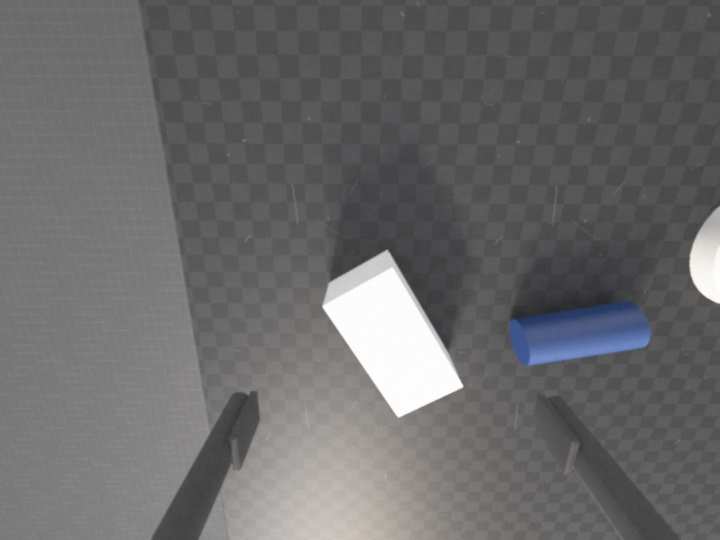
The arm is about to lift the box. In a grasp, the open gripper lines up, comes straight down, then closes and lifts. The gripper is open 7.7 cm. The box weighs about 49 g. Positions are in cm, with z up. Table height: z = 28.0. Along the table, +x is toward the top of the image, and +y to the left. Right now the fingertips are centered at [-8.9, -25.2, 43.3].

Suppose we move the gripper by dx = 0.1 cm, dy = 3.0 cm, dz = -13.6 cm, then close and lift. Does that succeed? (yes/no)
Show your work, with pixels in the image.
Open fingertips: [273, 262] and [389, 263]
Their height above the table: 1.7 cm
Way in: a finger hits the box at [393, 268].
Answer: no

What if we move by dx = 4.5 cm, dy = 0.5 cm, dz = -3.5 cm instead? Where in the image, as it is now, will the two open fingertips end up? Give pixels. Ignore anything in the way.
[261, 225] and [489, 227]

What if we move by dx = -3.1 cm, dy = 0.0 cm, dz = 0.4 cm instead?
[264, 502] and [524, 505]

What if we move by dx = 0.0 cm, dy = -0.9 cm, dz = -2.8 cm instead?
[305, 351] and [520, 354]

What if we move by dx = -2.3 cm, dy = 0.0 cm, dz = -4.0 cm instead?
[292, 384] and [478, 386]
